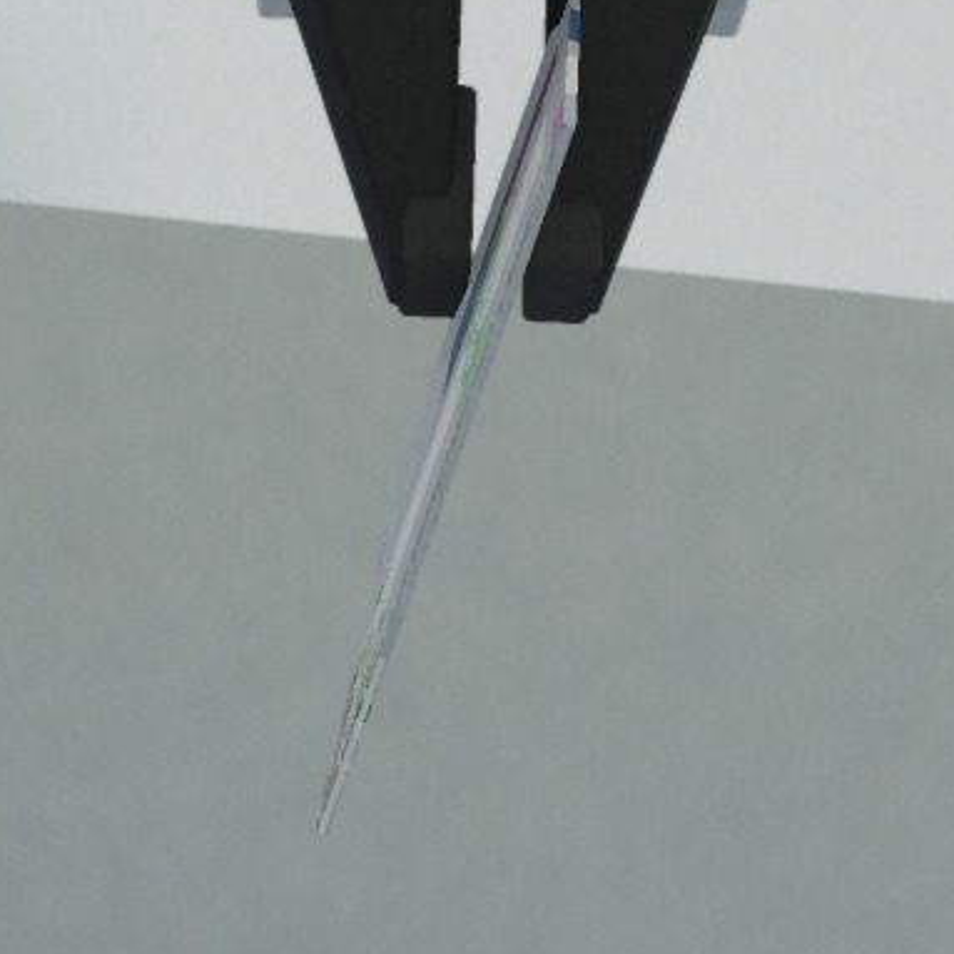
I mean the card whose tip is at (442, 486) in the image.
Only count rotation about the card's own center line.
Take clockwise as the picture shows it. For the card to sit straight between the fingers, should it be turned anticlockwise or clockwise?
anticlockwise
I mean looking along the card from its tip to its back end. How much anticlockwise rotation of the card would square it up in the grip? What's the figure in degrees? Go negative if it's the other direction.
16
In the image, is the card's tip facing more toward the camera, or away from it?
toward
